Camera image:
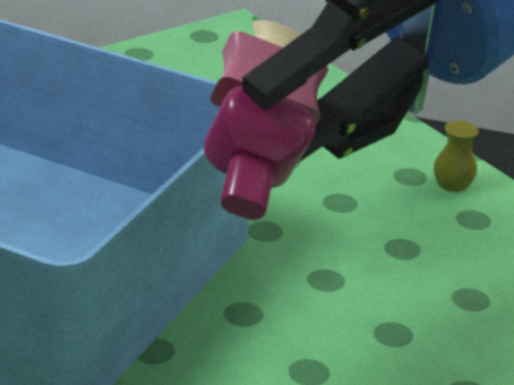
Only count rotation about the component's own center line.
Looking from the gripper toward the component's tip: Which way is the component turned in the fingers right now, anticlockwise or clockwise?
Anticlockwise
